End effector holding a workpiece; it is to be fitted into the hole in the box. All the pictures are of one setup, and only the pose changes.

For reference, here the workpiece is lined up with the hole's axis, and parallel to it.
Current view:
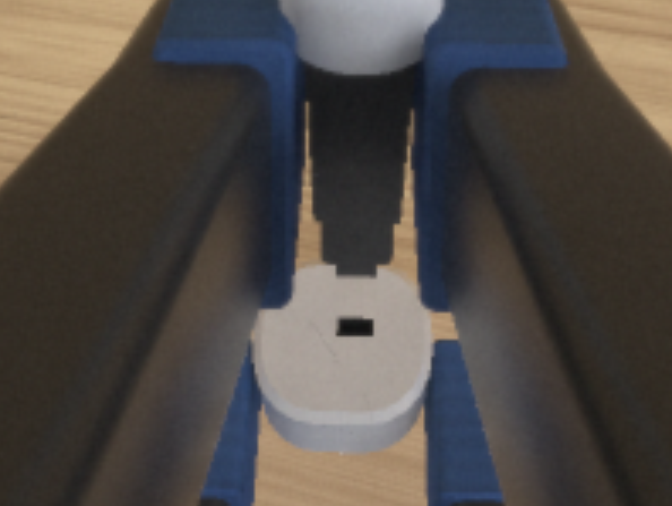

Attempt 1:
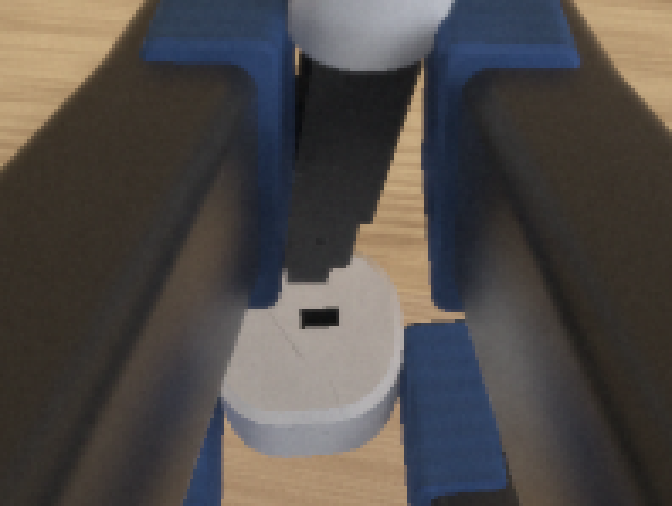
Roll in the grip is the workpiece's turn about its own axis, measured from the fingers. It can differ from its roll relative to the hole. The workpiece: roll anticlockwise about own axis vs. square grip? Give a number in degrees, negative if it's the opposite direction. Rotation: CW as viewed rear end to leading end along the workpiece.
4
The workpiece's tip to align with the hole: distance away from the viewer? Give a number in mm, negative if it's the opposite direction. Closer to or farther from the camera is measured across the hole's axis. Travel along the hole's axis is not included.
-1.5
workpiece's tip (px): (306, 275)

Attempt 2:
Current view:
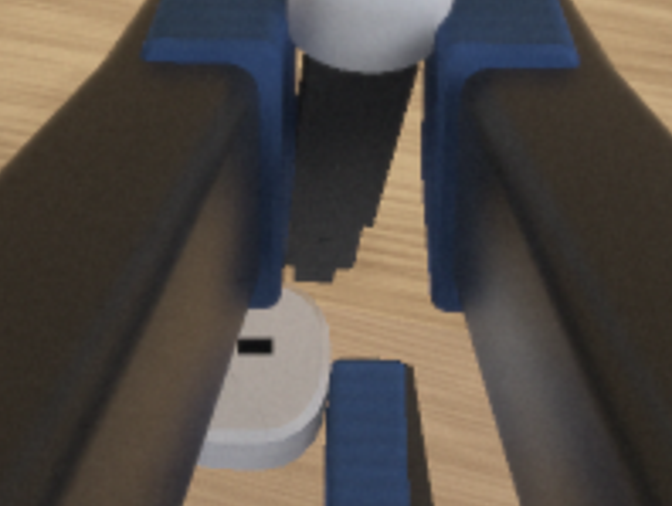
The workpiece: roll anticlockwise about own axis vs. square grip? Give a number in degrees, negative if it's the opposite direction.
0
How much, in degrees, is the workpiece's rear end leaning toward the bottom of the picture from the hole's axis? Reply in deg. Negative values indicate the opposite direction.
0
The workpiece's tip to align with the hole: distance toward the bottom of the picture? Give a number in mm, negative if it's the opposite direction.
0.1
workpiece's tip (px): (313, 274)

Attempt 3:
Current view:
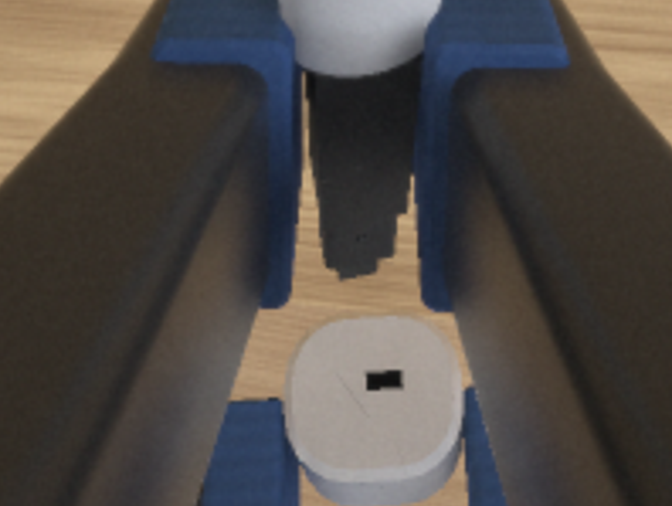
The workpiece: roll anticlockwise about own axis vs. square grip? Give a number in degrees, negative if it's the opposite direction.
12
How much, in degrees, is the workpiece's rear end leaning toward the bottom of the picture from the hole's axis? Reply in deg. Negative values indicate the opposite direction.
1
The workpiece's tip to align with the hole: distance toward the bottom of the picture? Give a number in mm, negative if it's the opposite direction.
4.6
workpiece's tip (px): (356, 269)

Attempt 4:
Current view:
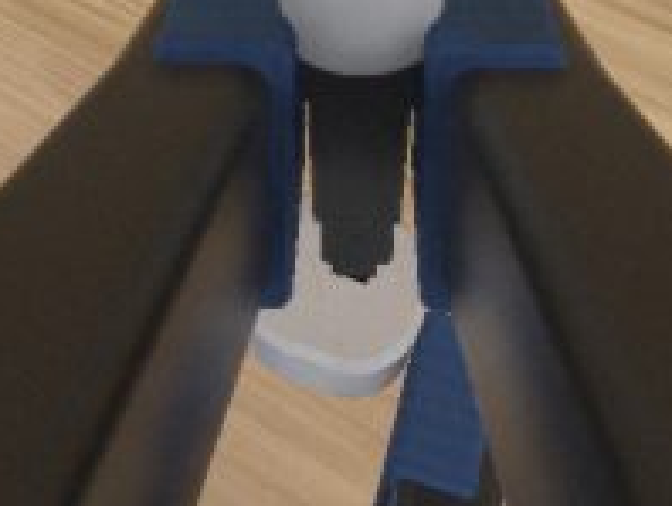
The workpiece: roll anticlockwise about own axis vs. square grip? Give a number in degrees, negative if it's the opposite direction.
0
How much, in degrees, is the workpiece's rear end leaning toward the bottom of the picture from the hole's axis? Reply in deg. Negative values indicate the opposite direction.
-3
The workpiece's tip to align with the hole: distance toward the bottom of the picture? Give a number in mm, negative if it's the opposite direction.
-2.2
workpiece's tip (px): (356, 269)

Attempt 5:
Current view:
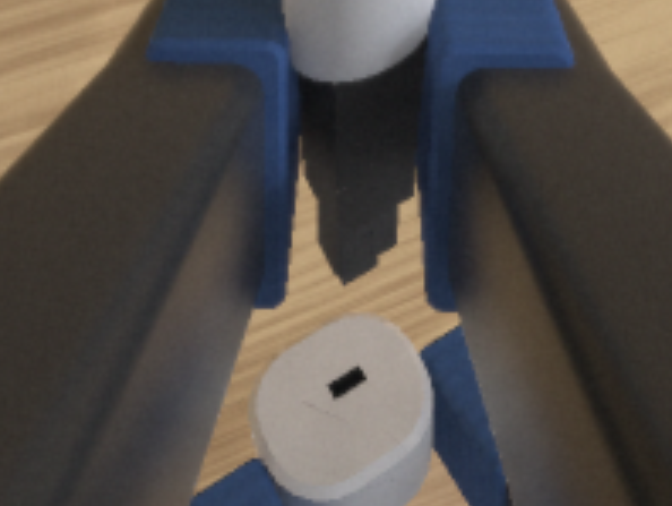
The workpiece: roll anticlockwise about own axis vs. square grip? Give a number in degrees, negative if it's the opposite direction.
30
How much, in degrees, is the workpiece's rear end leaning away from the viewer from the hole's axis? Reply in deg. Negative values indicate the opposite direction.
-10
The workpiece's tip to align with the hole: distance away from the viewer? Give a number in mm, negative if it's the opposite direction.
-1.0
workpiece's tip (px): (356, 269)

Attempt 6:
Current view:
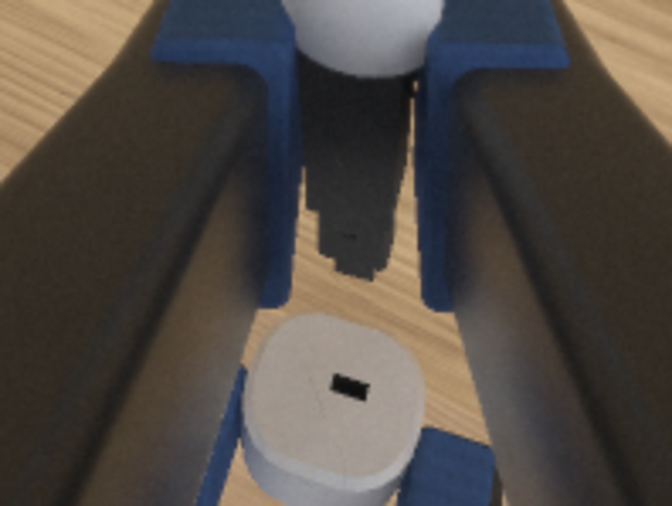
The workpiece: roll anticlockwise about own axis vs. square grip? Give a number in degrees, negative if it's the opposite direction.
-14
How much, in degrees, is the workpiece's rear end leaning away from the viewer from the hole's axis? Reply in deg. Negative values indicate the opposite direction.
-4
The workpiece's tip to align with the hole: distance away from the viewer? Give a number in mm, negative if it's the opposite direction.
-3.9
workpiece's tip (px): (356, 269)

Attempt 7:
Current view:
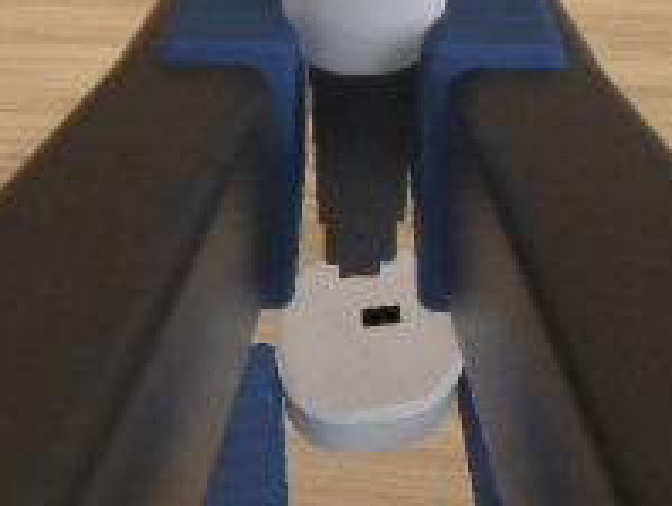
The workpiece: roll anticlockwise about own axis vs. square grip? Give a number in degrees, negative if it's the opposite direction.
2
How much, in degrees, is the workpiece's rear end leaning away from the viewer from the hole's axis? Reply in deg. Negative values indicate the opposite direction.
0
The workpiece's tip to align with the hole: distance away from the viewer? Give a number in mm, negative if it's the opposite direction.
-1.4
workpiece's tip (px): (359, 269)
